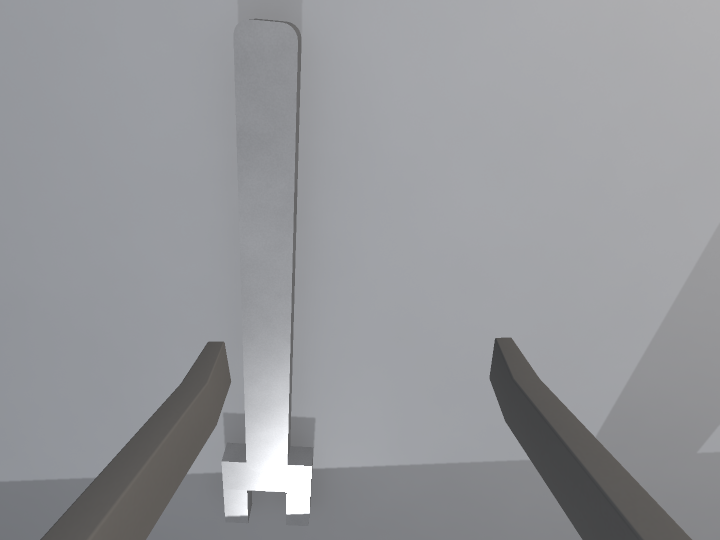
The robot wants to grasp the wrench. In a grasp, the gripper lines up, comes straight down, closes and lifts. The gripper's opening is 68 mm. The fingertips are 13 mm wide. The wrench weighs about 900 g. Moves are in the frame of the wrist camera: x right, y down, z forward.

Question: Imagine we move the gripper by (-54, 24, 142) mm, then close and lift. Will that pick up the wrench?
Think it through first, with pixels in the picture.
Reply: Open fingertips: (198, 358) and (323, 356)
Their height above the table: 3 mm
Way in: clear.
The fingers overlap it by 11 mm from their tips.
Width at the pads: 25 mm
Once gripped, the pads press on it about 5° from head-on.
Weight: about 900 g
Center of mass: (268, 353), 6 mm horizontally from the middle of where it's gripped
The pads can hold that.
Answer: Yes.
